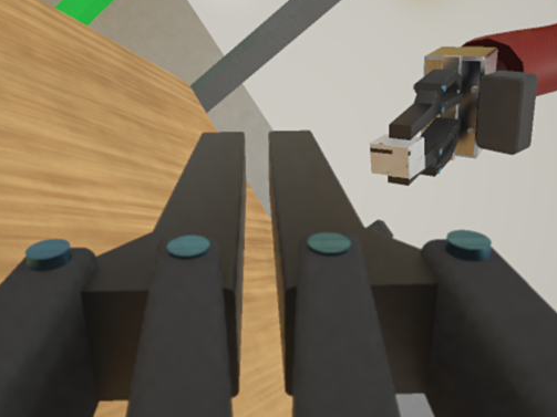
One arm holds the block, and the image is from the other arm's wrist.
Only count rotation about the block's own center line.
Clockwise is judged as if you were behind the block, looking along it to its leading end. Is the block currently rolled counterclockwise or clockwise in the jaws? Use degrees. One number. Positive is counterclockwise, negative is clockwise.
-5

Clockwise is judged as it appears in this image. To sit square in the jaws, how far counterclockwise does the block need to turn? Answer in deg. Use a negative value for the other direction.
-5
